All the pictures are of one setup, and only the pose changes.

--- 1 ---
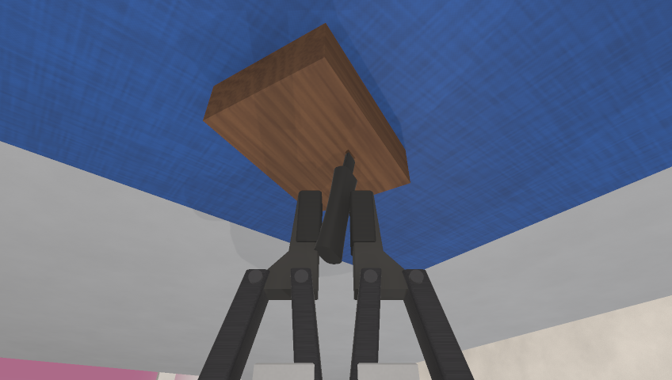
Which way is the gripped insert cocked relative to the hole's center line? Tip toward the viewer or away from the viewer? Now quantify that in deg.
4° away
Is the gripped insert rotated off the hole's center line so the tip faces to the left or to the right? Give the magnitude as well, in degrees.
10° right
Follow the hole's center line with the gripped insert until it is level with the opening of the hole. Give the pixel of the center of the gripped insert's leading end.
(350, 154)
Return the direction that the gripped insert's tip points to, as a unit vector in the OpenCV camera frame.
[0.18, -0.76, 0.62]

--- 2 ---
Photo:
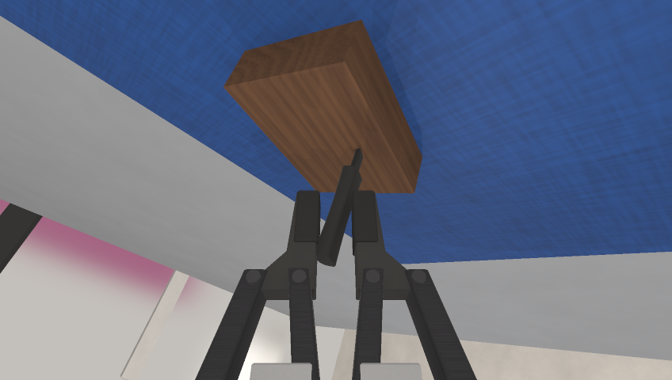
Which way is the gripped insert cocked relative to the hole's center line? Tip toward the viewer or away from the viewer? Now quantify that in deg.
0°
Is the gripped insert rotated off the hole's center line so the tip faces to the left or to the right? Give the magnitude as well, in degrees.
0°
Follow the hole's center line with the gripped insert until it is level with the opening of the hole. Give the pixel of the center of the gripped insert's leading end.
(360, 149)
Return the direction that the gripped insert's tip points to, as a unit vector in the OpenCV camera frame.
[0.29, -0.84, 0.45]
